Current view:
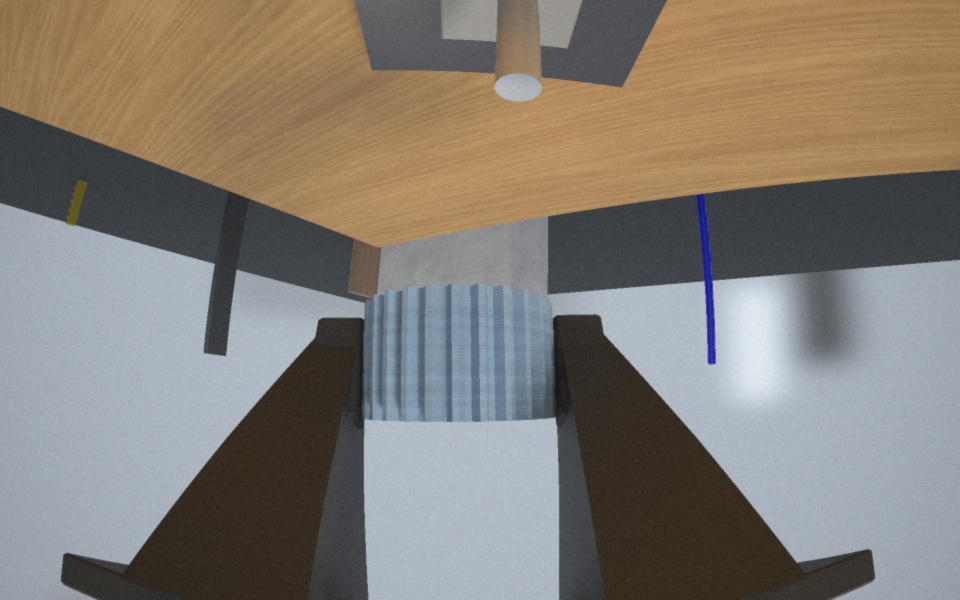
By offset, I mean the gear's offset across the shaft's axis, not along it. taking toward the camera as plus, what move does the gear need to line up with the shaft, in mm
+6.4 mm
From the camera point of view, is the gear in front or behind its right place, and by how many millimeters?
Behind, 6.4 mm
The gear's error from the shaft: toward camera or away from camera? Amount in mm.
Away from camera, 6.4 mm.
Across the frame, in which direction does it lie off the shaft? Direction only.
left
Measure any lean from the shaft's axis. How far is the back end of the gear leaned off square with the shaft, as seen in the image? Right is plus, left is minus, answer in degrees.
3.2°
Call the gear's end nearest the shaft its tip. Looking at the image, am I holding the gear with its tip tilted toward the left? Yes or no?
Yes
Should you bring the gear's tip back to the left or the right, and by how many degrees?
The right, 3.2°
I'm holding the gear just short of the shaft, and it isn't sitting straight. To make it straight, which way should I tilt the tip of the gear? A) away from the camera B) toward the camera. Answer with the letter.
B
